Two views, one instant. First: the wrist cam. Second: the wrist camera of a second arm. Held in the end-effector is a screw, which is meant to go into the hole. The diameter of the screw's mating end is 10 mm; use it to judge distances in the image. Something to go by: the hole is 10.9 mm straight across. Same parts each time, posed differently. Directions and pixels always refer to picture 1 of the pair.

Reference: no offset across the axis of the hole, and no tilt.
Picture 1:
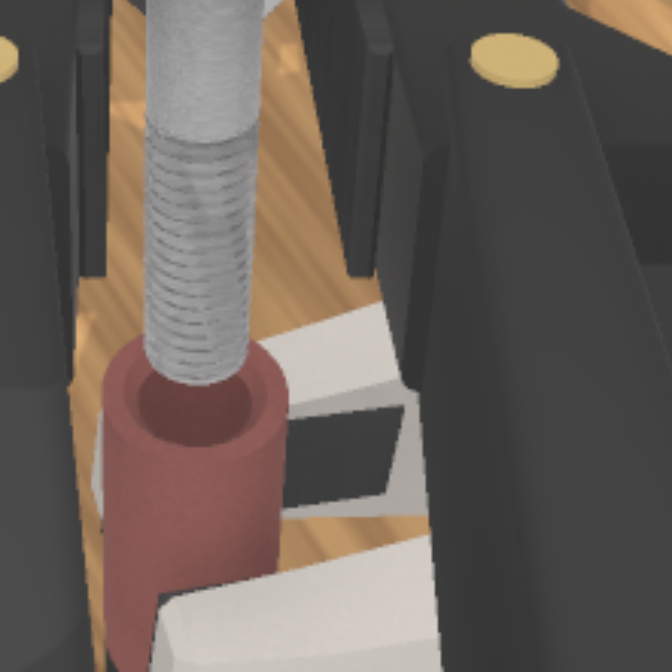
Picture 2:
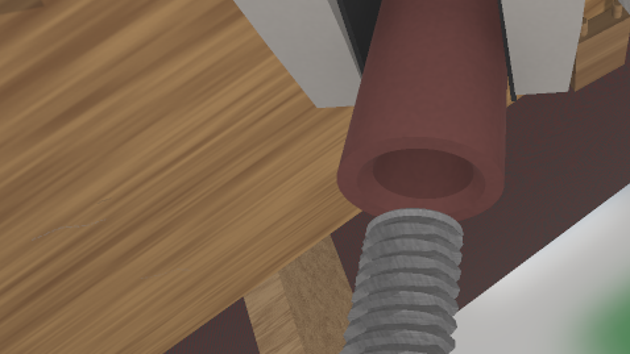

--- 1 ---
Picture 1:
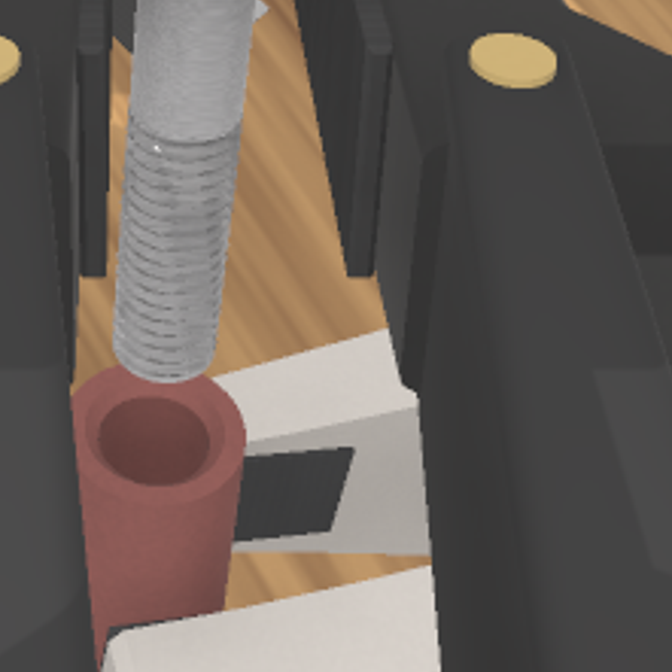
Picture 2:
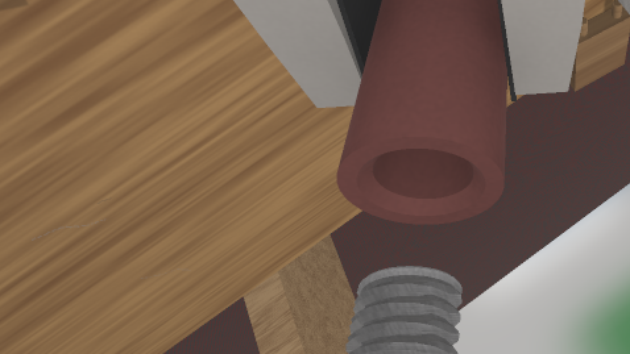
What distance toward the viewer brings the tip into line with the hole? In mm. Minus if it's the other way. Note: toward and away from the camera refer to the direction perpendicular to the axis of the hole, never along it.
-0.3

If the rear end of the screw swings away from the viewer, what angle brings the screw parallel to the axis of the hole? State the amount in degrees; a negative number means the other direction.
0

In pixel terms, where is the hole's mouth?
(154,428)

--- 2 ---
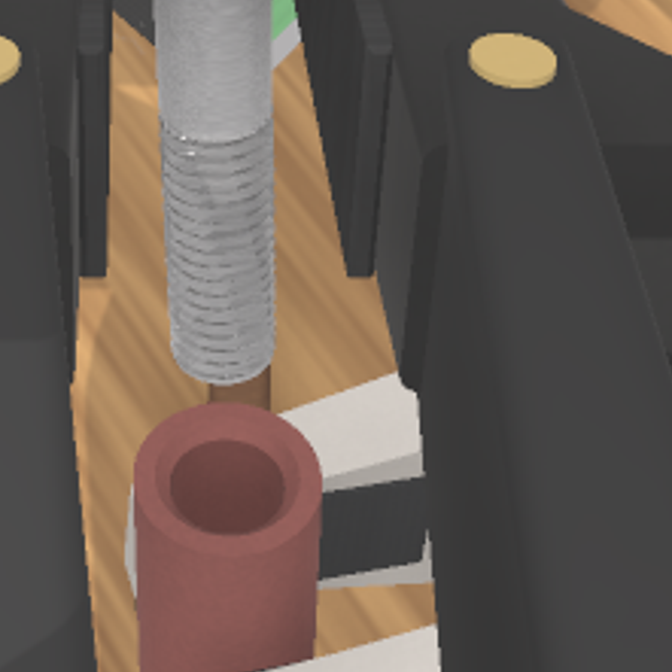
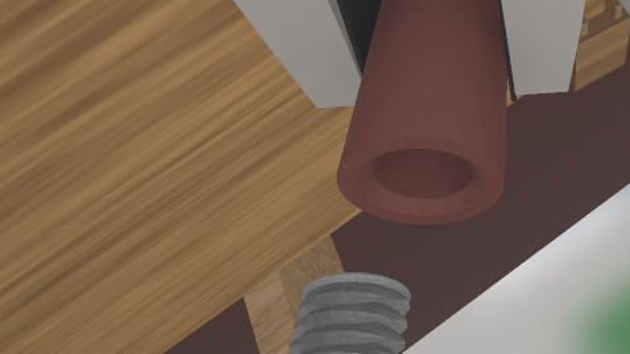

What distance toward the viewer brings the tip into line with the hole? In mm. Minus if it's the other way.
4.4

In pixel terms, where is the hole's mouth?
(227,474)

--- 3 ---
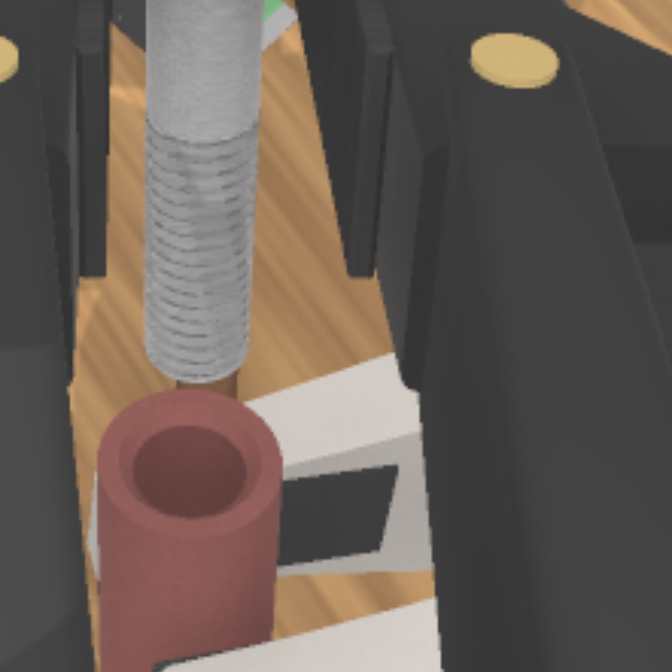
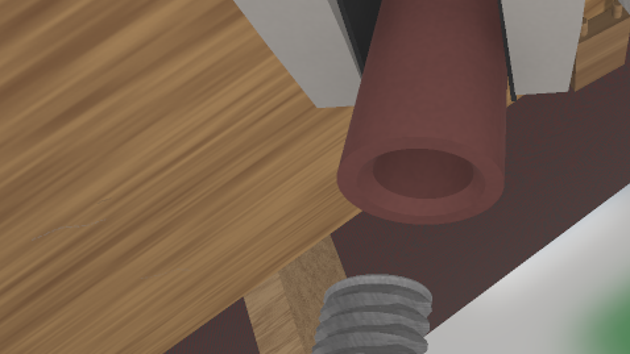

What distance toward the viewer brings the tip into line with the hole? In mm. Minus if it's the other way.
2.4

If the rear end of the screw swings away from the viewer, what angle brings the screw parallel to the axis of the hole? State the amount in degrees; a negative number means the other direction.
0

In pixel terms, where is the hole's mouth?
(189,459)

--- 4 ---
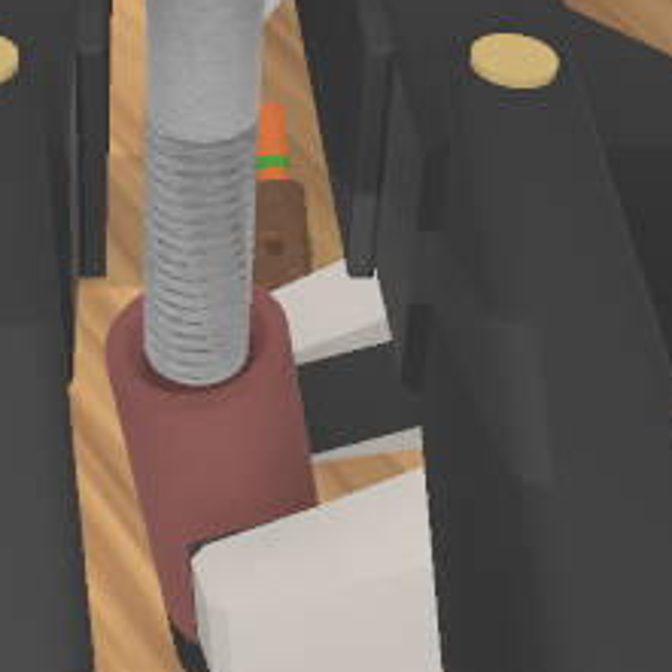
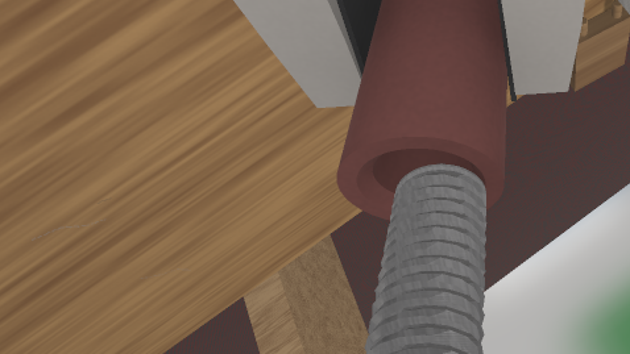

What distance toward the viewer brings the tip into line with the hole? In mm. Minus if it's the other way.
-2.1

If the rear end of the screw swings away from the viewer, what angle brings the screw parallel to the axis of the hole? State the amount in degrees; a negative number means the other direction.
1

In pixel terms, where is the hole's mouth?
(196,338)

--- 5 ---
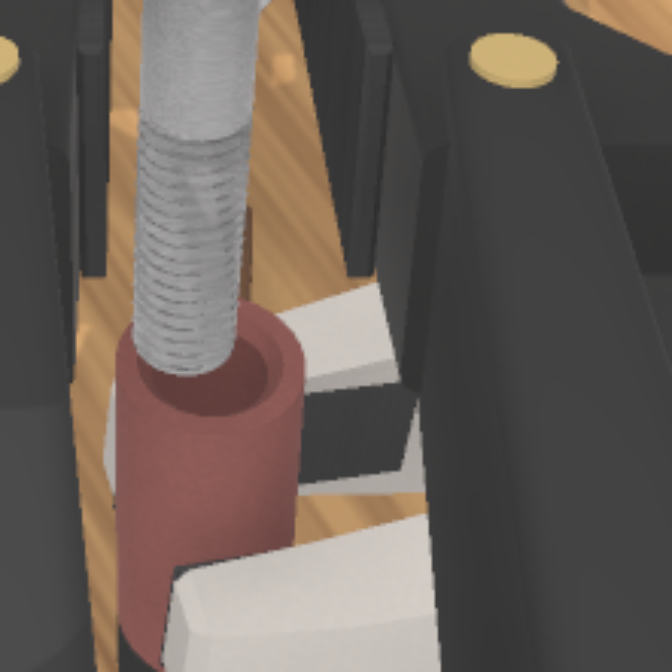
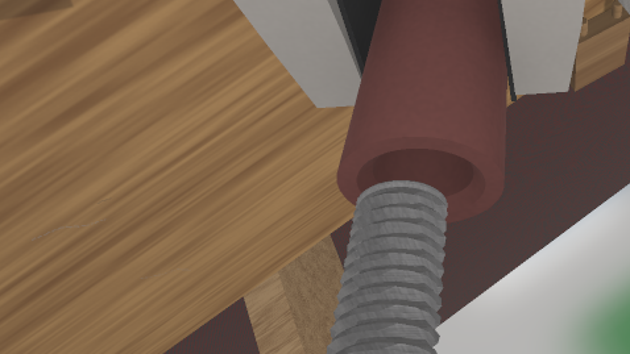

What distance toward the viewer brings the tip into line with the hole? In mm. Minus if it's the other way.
1.7

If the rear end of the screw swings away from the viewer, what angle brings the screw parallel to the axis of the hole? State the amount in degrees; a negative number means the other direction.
2

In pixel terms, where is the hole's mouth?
(210,360)
